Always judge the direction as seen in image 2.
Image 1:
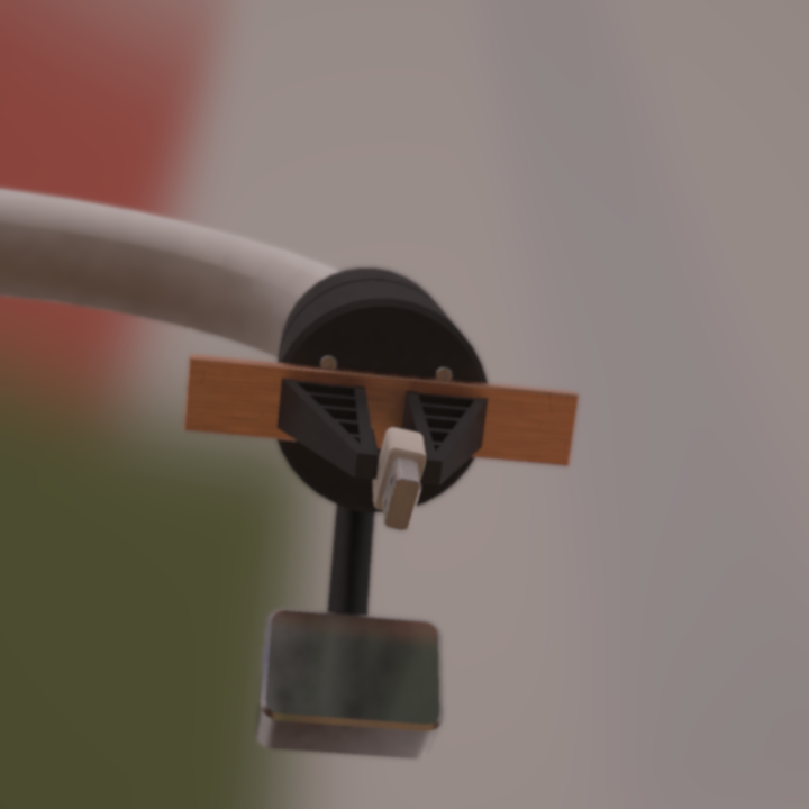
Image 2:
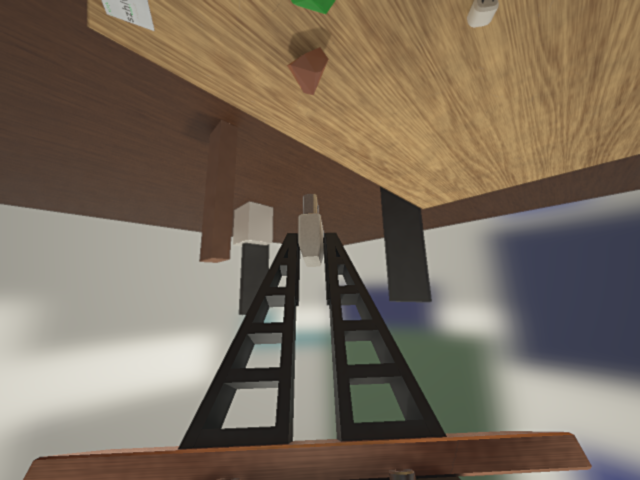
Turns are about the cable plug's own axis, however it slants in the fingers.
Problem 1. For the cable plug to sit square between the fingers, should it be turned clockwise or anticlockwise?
Clockwise
